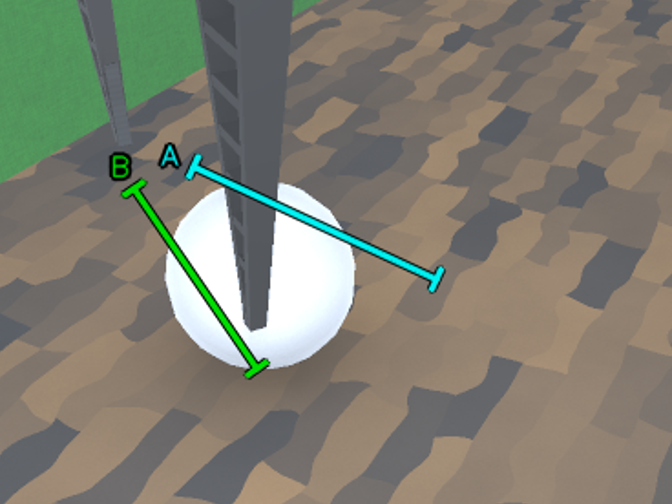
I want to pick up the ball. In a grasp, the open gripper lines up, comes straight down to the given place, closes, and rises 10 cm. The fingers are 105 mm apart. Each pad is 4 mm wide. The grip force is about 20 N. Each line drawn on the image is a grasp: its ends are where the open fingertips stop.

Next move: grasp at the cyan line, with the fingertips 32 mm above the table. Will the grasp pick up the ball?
No
